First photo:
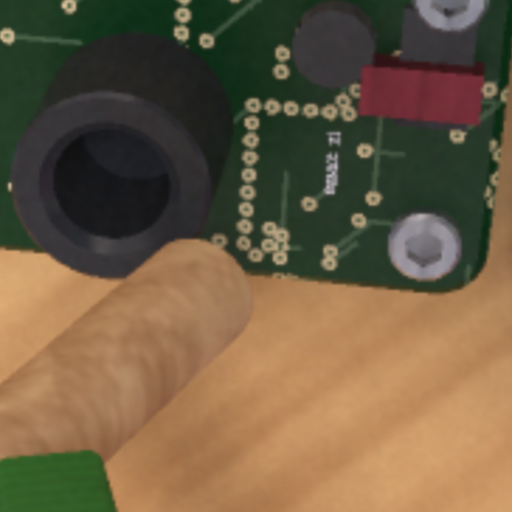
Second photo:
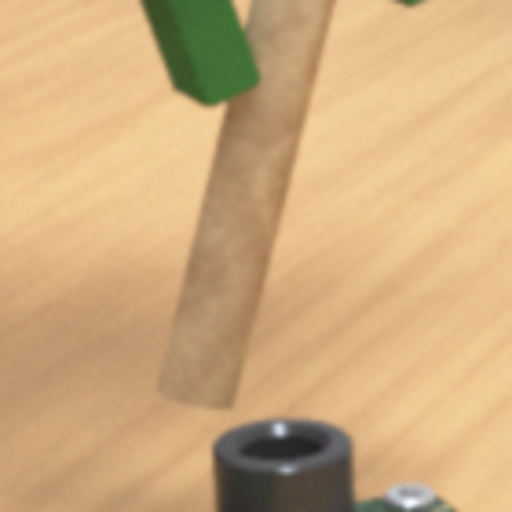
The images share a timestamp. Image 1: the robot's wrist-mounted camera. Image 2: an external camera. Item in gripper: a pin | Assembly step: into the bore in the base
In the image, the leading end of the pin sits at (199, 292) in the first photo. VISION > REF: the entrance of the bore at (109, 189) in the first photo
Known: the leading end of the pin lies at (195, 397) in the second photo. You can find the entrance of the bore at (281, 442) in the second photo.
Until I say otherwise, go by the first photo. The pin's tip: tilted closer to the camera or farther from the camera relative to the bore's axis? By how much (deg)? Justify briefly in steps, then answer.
Tip at (199, 292)
20 mm back along its center line: (83, 396)
If it were straight, that would be at (163, 406)
The difference has a component of 26.1 px farther from the camera
At about 11.66 px/mm, that's 26.1 / 11.66 = 2.2 mm
Its back end leans asin(2.2 / 20) = 6° that way, so its tip points closer to the camera
Answer: Closer, 6 degrees
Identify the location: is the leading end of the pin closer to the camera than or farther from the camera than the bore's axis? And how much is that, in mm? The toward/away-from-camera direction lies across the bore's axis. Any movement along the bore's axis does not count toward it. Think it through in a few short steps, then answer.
The first photo: tip at (199, 292), bore at (109, 189)
The second photo: tip at (195, 397), bore at (281, 442)
Let g be the gap along the axis, d the offset away from the first photo's camera, and s the offset to the right in the first photo
s ≈ 9.9 mm
In the first photo it looks 4.8 mm out along the axis: 0.42 g + 0.91 d - 0.05 s = 4.8
In the second photo it looks 5.9 mm out along the axis: 0.93 g + 0.37 d - 0.02 s = 5.9
Solving: g = 5.2 mm, d = 3.4 mm
Answer: Farther, 3.4 mm
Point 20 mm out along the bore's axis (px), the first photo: (65, 291)
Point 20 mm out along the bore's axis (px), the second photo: (273, 283)
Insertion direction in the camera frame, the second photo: [0.09, 0.94, 0.33]
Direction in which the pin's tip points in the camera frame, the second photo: [-0.21, 0.95, 0.24]
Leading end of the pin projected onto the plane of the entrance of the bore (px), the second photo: (197, 436)
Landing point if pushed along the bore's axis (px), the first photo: (207, 266)
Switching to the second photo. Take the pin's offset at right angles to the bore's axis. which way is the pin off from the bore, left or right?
left
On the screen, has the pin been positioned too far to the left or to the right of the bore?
It has been positioned too far to the left.
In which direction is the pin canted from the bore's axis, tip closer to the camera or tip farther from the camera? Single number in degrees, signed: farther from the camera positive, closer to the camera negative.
-7
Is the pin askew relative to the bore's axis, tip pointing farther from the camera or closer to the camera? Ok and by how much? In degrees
Closer, 7 degrees
